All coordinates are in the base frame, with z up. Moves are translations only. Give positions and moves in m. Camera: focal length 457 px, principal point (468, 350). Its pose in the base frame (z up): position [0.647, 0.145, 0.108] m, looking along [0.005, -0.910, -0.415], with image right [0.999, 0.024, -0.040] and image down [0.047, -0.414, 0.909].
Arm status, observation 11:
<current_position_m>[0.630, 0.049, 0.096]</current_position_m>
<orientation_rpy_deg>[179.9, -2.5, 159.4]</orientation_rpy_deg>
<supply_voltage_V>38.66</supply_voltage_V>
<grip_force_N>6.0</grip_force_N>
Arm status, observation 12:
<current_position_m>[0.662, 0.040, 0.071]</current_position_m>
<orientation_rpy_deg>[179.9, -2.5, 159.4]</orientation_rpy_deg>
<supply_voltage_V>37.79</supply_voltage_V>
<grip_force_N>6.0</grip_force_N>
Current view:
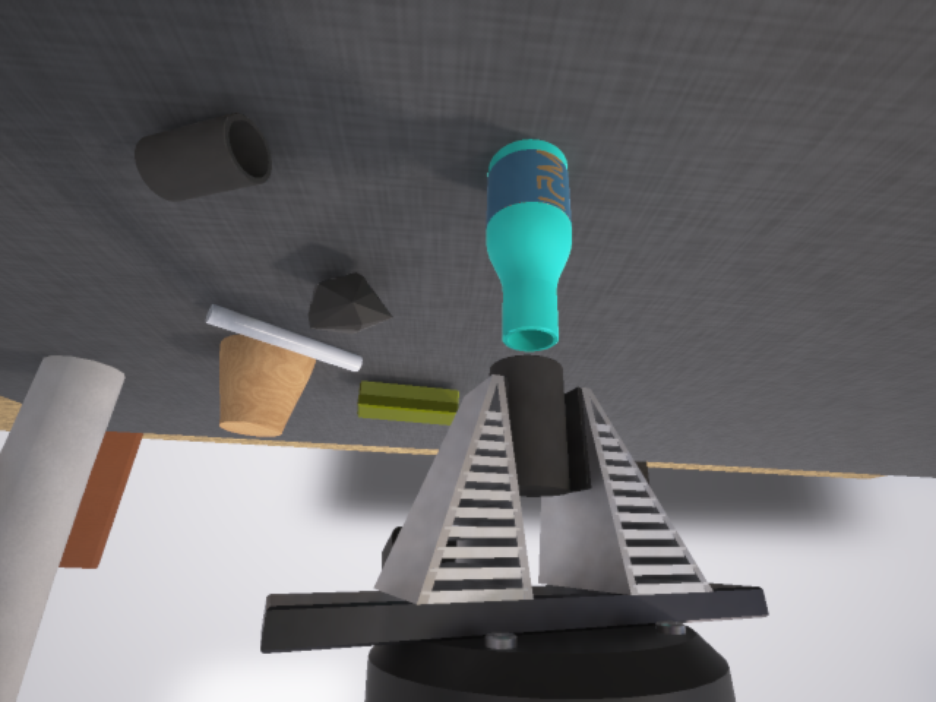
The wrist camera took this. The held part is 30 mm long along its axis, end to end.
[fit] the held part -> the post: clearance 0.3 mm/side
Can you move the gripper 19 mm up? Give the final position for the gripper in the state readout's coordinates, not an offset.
[0.662, 0.040, 0.090]
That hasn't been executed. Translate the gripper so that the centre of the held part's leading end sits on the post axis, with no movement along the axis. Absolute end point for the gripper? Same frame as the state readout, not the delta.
[0.663, 0.042, 0.071]
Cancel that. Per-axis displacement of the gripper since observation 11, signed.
[0.032, -0.009, -0.025]
